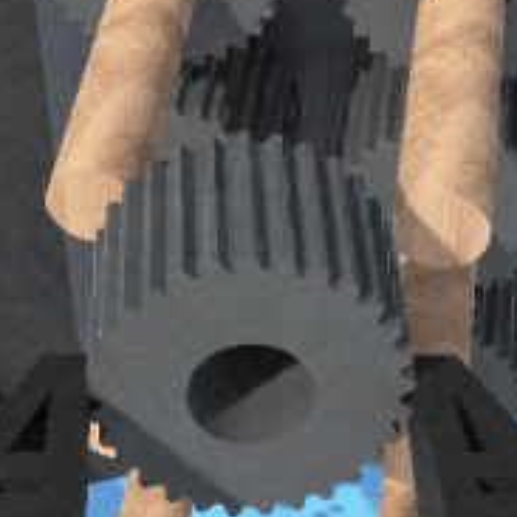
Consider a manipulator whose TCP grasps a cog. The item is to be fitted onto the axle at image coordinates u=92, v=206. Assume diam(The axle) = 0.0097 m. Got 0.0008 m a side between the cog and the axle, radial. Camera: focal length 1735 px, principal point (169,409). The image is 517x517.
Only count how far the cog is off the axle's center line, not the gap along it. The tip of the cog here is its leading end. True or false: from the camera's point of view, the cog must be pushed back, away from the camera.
True

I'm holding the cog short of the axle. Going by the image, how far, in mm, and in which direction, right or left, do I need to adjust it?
15.7 mm, left

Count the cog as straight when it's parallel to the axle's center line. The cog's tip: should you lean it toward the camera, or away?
toward

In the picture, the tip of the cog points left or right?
left
